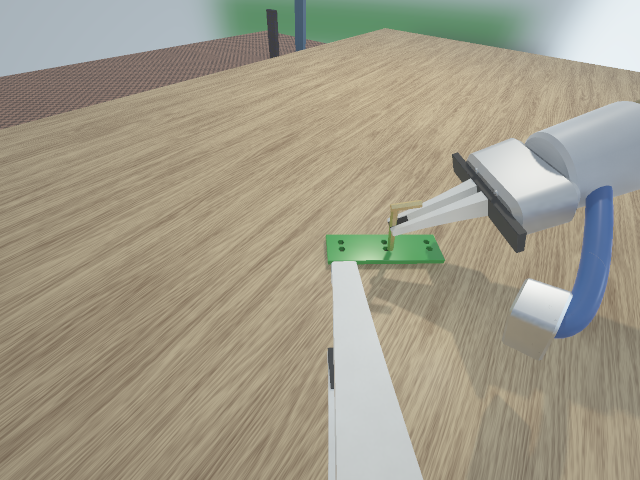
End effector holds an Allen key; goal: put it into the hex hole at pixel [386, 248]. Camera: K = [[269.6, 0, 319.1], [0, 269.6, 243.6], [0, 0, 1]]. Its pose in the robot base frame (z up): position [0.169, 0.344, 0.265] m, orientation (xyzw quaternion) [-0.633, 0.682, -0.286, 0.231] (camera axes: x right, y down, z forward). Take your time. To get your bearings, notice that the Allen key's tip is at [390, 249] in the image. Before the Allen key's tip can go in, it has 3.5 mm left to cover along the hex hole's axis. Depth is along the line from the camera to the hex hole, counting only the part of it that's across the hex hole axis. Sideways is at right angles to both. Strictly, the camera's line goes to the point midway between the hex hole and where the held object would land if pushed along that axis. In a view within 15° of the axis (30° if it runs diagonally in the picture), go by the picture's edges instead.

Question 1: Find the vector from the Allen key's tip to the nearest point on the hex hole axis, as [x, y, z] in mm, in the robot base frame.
[3.8, 3.0, 0.0]
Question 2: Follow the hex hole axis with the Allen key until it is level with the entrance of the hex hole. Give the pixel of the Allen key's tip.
[389, 251]
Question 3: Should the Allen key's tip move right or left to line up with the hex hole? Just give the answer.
left
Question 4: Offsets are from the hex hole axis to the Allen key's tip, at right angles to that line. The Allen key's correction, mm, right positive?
-4.4 mm
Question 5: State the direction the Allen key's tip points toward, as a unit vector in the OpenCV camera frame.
[0.15, 0.58, 0.80]
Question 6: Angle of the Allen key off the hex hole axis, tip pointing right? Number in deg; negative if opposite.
7
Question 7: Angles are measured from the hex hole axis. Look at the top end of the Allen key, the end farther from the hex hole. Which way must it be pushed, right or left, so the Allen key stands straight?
Right
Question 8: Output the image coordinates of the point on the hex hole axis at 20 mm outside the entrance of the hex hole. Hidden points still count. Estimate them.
[390, 235]
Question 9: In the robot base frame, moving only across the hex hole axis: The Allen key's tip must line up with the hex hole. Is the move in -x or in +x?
+x
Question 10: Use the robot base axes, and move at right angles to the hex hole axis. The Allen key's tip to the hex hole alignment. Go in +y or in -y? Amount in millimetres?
+y, 3.0 mm
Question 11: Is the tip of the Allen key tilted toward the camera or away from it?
away
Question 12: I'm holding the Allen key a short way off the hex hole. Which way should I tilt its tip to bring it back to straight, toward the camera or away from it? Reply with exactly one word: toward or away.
toward
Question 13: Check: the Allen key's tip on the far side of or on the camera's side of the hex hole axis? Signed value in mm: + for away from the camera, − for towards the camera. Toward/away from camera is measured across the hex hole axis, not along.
-1.9
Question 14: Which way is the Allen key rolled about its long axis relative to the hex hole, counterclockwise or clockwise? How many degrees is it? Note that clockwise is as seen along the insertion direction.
Unclear from this view: somewhere between 19° clockwise and 33° counterclockwise. A closer look or another angle would help.
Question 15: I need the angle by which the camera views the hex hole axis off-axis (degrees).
45°
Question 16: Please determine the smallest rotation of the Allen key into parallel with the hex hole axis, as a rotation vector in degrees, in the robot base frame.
[12, 6, 0]
